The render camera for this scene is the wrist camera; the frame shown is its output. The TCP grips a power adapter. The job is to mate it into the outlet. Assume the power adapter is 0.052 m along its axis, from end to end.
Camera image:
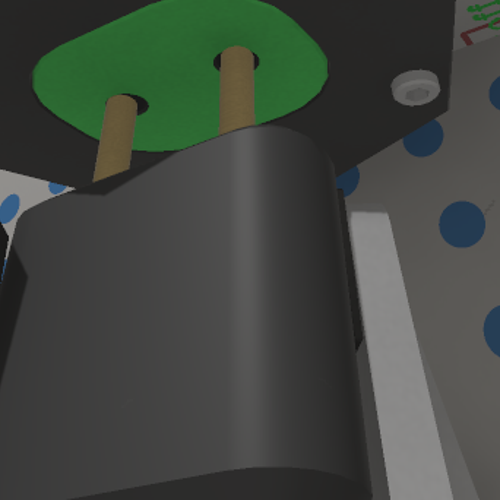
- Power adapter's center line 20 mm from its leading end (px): (167, 209)

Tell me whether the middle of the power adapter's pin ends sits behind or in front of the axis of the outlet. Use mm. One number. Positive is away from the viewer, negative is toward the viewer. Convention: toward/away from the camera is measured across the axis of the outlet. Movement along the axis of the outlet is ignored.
-3

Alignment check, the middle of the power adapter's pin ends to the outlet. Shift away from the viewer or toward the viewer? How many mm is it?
3 mm away
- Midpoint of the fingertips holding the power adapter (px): (165, 213)
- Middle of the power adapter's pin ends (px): (177, 79)

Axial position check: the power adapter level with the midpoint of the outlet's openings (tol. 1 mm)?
Yes
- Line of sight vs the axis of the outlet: 57.0°
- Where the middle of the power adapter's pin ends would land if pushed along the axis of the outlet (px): (177, 74)

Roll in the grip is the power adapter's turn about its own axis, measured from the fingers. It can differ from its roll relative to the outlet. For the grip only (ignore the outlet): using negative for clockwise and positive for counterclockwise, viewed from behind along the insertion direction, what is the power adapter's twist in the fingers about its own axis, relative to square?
31.7°
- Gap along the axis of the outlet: 1 mm

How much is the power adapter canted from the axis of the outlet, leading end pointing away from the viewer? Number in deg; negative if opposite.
7.6
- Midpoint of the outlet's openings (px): (179, 84)

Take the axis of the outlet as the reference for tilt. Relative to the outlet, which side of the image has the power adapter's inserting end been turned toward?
Right

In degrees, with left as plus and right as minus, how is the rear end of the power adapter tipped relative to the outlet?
+2.3°

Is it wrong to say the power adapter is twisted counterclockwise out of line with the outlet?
Yes

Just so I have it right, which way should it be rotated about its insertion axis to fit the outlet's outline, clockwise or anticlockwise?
Anticlockwise
